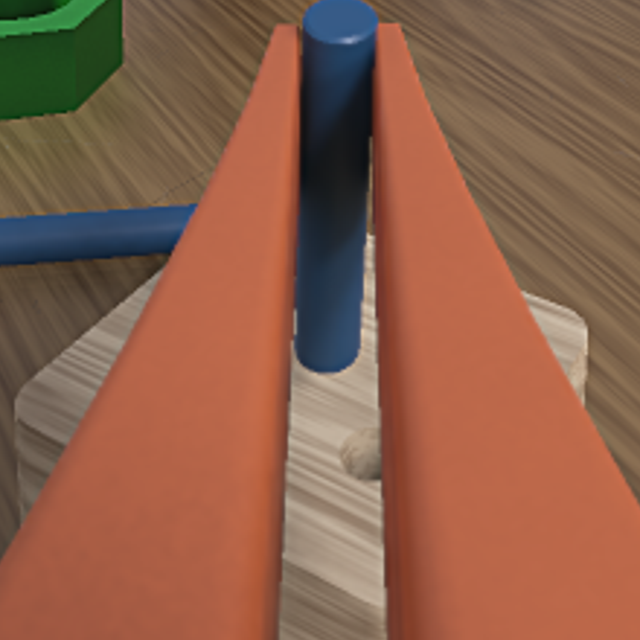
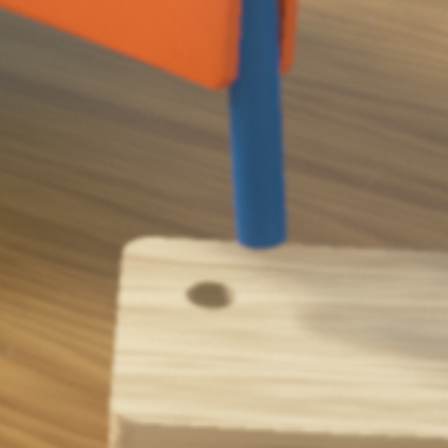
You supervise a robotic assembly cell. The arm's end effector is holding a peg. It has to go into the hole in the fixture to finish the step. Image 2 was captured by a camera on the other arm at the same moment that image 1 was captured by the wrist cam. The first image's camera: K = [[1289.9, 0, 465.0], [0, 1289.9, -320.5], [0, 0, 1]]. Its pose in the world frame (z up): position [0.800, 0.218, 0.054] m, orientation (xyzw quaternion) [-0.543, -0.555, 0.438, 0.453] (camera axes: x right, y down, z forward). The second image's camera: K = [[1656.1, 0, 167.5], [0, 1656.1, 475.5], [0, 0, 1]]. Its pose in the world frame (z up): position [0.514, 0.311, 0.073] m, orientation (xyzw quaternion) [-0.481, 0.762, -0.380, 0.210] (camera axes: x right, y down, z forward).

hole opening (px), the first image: [374, 453]
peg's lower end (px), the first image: [327, 347]
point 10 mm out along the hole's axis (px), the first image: [375, 370]
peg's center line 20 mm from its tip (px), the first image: [333, 202]
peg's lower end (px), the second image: [262, 241]
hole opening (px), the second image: [211, 295]
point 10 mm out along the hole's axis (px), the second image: [215, 233]
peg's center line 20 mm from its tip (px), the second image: [254, 98]
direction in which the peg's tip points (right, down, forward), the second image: [0.08, 0.86, 0.50]
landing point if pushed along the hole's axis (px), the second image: [256, 300]
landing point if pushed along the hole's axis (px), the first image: [326, 425]
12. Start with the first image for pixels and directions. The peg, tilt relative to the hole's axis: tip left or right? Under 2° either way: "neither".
neither
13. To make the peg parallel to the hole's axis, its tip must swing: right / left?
right
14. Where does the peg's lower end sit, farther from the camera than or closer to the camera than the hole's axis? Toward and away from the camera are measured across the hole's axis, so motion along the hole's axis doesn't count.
farther
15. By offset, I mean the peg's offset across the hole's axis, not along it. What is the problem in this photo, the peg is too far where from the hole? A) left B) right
A
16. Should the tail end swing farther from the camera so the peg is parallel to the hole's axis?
yes
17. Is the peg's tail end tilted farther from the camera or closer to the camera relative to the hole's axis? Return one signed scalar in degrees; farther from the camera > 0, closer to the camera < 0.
-11
